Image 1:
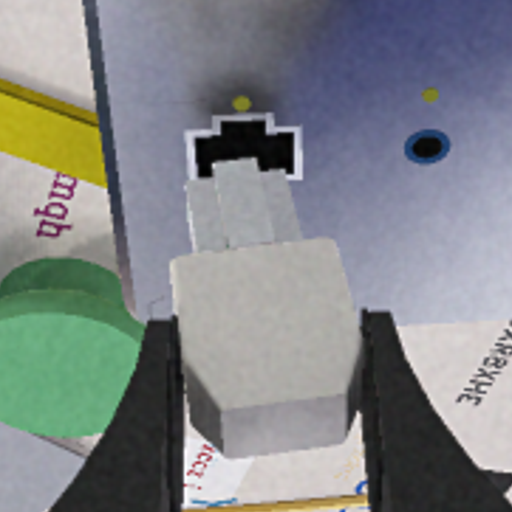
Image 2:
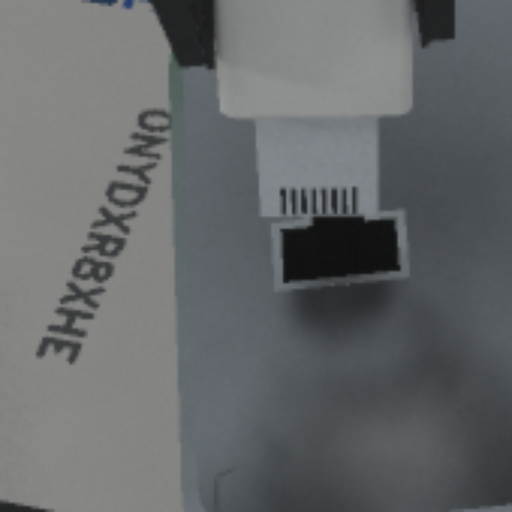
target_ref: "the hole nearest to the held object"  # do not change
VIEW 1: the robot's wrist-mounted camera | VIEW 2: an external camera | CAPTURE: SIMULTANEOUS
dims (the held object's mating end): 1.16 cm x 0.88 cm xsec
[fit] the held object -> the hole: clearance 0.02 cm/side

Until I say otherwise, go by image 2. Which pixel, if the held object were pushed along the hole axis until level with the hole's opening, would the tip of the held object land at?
[329, 244]
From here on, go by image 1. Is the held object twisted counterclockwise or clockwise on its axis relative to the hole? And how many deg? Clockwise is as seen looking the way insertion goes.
0°
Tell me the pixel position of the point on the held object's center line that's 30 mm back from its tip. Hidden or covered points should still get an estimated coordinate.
[275, 381]
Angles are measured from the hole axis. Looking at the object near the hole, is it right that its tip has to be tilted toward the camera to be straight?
Yes
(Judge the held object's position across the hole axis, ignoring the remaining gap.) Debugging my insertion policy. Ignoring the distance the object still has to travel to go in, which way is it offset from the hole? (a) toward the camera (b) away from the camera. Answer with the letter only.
a
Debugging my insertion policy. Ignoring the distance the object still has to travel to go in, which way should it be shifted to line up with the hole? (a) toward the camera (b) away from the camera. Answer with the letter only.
b
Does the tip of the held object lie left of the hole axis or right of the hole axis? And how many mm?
Left, 1.1 mm
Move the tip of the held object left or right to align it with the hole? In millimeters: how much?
Right, 1.1 mm
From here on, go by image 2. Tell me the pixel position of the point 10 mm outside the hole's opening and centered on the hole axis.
[326, 184]
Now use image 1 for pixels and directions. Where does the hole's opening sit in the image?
[244, 155]
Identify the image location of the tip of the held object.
[236, 195]
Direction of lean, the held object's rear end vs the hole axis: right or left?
Right
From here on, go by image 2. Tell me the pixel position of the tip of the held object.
[318, 193]
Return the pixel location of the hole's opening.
[340, 250]
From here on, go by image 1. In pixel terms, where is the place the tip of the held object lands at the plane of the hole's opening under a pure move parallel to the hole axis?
[235, 150]
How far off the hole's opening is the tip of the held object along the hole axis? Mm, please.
7.8 mm
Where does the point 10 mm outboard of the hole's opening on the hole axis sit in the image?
[246, 213]
